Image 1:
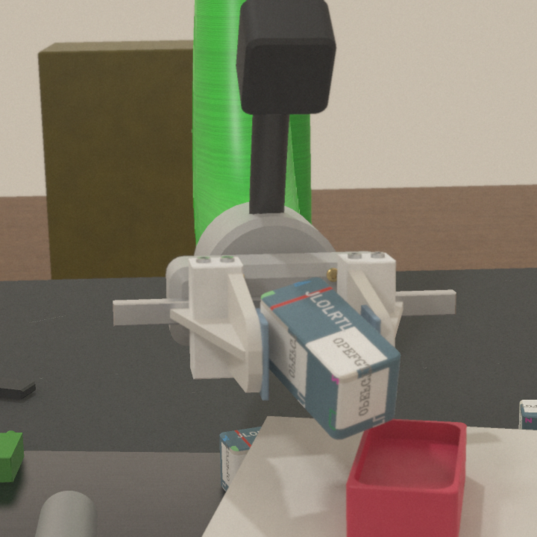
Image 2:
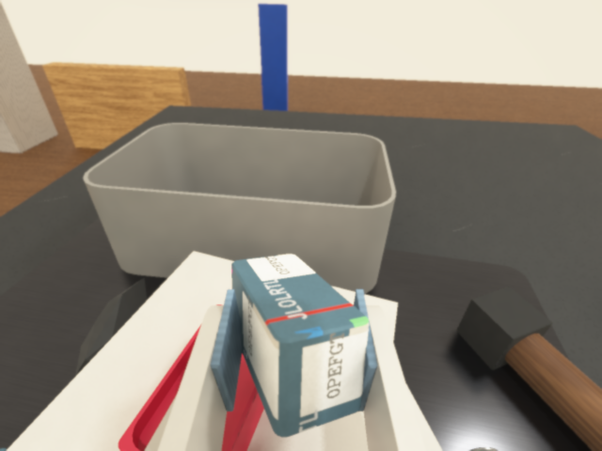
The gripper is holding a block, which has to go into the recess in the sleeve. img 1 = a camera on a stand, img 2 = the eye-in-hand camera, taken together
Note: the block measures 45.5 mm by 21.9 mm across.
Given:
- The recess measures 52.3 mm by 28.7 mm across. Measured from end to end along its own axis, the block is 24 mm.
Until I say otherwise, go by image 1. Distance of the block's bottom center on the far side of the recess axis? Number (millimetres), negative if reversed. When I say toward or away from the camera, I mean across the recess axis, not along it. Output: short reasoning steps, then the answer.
Image 1: bottom at (325, 386), recess at (409, 452)
Image 2: bottom at (286, 362), recess at (214, 375)
Let g be the gap along the axis, d the offset away from image 1's camera, and s the offset to the right in image 1
s ≈ -25.6 mm
In image 1 it looks 19.0 mm out along the axis: 0.93 g + 0.38 d + 0.01 s = 19.0
In image 2 it looks -3.8 mm out along the axis: 0.52 g - 0.69 d + 0.51 s = -3.8
Solving: g = 20.0 mm, d = 1.7 mm
Answer: +1.7

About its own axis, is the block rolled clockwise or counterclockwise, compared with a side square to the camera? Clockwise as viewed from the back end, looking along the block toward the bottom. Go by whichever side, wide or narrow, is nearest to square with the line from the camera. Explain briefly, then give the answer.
Across its bottom, its midline runs from (295, 397) to (353, 376)
Square to the camera, that would run from (291, 384) to (359, 388)
So it's rolled about 35° counterclockwise
Answer: counterclockwise

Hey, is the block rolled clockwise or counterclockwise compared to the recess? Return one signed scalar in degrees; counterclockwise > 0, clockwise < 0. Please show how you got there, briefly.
Across its bottom, its midline runs from (295, 397) to (353, 376)
Matched to the recess, that would run from (291, 381) to (359, 391)
So it's rolled about 41° counterclockwise
Answer: +41

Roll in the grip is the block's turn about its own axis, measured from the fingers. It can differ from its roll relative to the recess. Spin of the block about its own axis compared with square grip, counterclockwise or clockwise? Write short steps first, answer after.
Across its bottom, its midline runs from (295, 397) to (353, 376)
Square in the fingers, that would run from (291, 388) to (358, 384)
So it's rolled about 23° counterclockwise
Answer: counterclockwise

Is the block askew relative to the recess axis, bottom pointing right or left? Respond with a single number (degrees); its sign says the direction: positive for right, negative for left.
-4

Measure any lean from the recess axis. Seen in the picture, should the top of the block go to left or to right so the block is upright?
left

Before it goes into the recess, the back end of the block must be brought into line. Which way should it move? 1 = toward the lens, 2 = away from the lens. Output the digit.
2

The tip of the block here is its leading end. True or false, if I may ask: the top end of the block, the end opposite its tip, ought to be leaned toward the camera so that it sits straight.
False
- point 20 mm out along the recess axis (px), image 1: (410, 389)
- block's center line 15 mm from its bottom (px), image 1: (327, 347)
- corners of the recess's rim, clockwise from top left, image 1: (372, 419), (461, 423), (452, 490), (351, 484)
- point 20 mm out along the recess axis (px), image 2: (205, 339)
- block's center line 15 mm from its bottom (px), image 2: (287, 315)
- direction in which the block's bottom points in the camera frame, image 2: [-0.03, 0.97, 0.26]
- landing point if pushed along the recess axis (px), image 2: (287, 397)
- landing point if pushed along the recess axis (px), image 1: (325, 448)

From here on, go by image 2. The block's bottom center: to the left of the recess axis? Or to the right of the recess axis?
right
